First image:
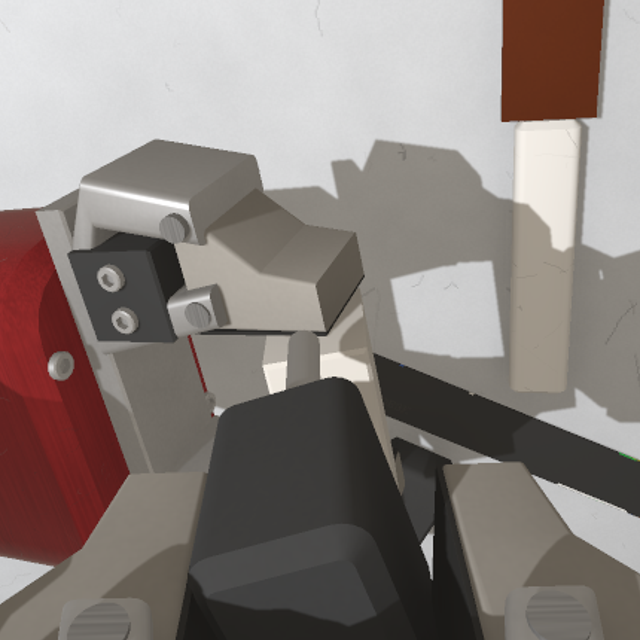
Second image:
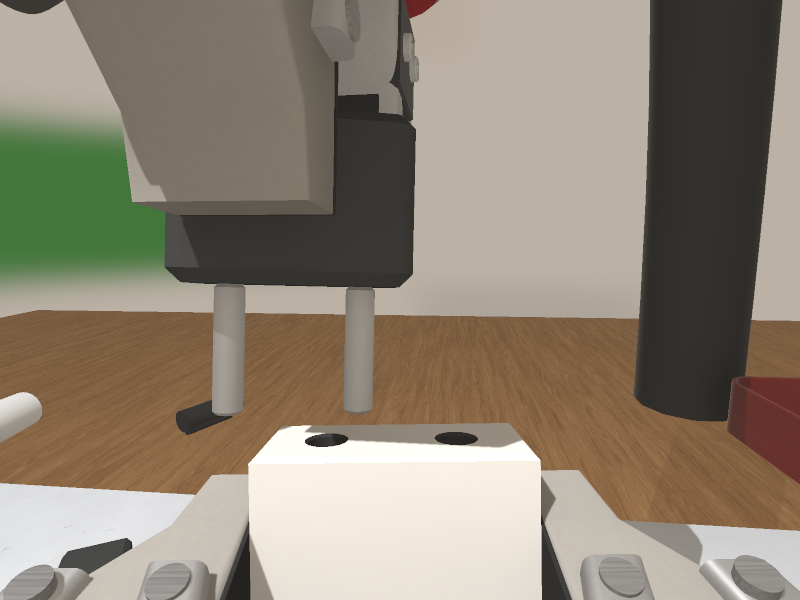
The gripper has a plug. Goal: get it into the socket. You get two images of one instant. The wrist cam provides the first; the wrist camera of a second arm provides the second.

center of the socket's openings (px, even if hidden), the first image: (336, 459)
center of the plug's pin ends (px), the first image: (326, 395)
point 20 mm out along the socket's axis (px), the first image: (339, 561)
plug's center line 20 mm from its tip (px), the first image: (329, 497)
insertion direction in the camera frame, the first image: [0.01, -0.35, 0.94]
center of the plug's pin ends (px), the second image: (294, 412)
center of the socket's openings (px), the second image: (391, 439)
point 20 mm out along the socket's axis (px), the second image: (389, 302)
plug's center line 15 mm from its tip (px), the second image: (296, 311)
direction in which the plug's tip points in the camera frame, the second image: [-0.02, 1.00, 0.01]
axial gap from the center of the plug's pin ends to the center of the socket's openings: 3.8 mm
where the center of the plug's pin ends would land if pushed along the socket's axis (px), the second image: (294, 437)
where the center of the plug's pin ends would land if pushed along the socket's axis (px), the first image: (326, 380)
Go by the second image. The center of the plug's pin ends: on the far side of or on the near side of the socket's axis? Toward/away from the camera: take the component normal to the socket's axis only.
far side
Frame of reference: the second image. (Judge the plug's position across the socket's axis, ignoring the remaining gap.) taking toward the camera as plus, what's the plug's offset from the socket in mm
-3.0 mm
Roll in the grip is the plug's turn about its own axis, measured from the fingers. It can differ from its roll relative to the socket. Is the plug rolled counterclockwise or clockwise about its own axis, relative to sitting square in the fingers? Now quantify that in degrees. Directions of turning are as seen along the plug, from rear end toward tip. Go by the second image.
17 degrees counterclockwise
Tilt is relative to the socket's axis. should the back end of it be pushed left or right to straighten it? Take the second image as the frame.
left
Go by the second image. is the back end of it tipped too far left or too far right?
right
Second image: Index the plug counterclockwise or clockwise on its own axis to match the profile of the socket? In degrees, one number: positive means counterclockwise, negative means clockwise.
-8
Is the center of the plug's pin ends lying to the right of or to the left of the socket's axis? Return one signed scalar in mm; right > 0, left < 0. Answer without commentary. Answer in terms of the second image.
-14.2
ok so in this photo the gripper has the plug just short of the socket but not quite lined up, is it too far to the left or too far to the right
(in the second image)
too far to the left
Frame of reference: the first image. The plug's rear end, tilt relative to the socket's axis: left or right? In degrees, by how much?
0 degrees
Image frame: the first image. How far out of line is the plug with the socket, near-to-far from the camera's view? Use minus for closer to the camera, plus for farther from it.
-14.5 mm
